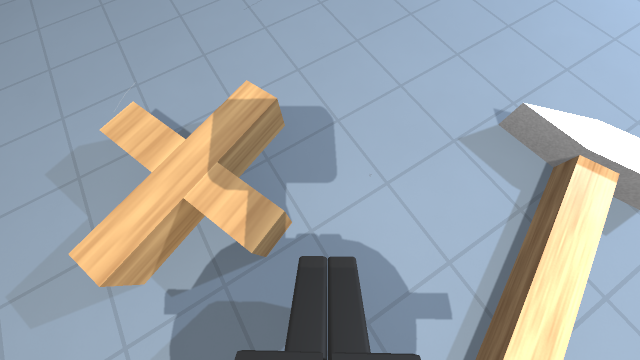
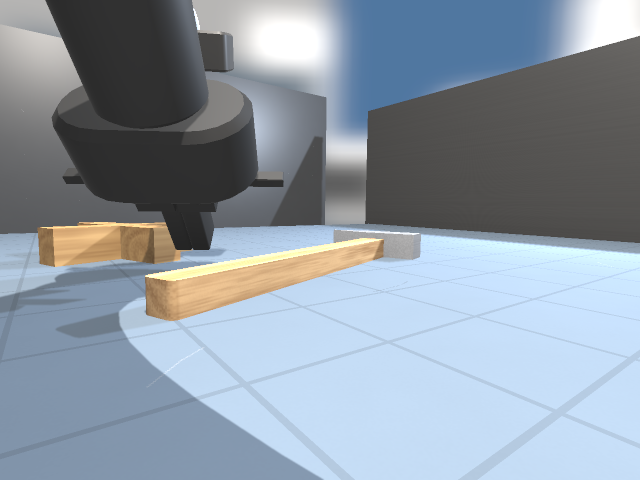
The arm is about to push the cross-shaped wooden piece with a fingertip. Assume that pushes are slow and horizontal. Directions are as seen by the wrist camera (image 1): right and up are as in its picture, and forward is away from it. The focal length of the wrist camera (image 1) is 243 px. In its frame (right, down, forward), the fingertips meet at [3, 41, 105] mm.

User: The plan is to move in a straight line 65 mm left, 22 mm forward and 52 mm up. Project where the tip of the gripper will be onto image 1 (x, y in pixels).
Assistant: [202, 159]

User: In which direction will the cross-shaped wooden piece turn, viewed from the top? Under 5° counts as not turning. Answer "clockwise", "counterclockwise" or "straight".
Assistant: counterclockwise

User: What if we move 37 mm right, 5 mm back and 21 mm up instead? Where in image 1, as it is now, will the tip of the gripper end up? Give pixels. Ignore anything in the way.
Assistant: [417, 227]

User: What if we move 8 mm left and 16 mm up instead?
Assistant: [308, 239]

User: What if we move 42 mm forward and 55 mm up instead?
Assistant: [325, 157]

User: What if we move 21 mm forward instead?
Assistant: [326, 259]

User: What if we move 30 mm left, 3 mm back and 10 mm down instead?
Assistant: [256, 303]
